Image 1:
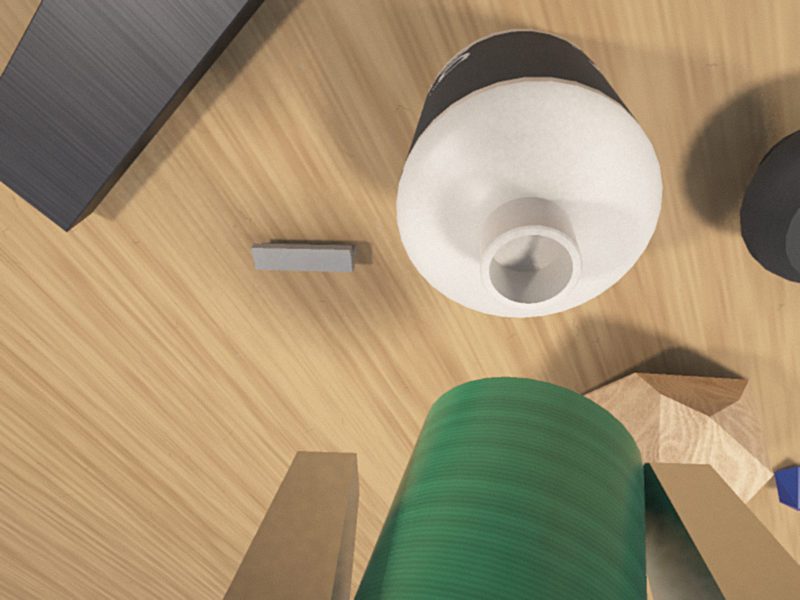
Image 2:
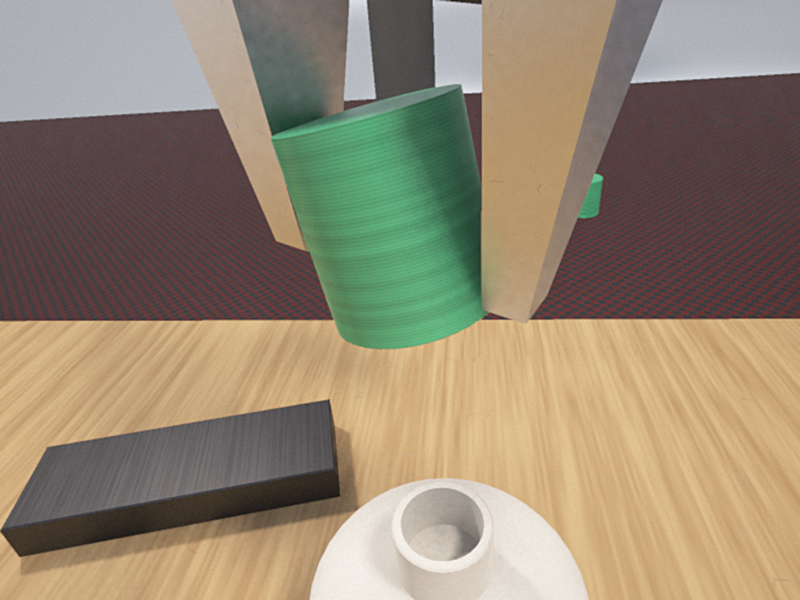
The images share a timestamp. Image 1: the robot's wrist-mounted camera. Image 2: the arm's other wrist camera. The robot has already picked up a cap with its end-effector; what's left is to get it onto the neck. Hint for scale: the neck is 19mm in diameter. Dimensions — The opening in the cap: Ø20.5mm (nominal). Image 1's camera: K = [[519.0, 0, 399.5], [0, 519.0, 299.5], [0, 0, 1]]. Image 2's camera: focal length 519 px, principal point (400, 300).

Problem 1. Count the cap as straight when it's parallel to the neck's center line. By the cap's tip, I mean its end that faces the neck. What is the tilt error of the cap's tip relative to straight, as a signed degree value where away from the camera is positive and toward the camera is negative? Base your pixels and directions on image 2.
-6°
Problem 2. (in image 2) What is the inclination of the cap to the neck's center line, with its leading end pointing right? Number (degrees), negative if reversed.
10
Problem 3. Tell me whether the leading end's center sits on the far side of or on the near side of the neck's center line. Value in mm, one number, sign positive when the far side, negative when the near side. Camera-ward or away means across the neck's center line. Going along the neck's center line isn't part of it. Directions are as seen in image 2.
4.8
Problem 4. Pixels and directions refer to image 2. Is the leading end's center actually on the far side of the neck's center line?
Yes
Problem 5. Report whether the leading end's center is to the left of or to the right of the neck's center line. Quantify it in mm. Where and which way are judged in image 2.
1.8 mm left
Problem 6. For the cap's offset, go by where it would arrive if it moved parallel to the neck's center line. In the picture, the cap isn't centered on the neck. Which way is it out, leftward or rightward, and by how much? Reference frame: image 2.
Leftward, 1.8 mm
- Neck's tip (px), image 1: (530, 270)
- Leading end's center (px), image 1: (526, 454)
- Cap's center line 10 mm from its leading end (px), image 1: (512, 530)
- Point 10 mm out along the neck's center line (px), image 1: (534, 302)
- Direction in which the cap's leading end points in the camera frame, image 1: [0.33, -0.57, 0.76]
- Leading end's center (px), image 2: (417, 305)
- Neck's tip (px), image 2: (442, 522)
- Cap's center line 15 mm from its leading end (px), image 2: (392, 210)
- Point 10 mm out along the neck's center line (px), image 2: (440, 486)
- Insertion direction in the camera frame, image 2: [0.08, 0.86, 0.51]
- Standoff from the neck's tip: 44.9 mm
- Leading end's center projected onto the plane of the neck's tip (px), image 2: (431, 501)
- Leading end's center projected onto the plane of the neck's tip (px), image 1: (510, 255)
